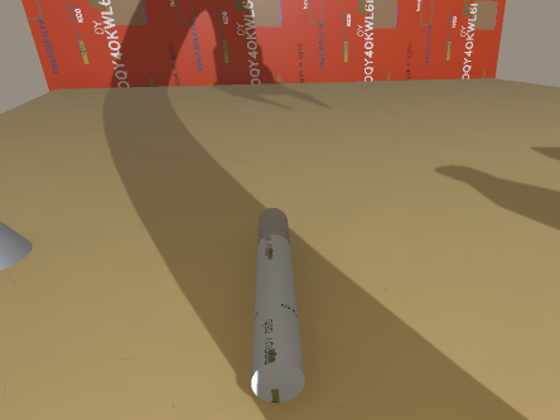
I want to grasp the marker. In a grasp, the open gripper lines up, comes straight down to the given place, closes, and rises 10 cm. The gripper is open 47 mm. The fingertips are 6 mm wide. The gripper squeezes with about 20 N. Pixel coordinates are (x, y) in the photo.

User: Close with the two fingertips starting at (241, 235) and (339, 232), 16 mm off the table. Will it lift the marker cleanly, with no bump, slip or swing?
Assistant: No.
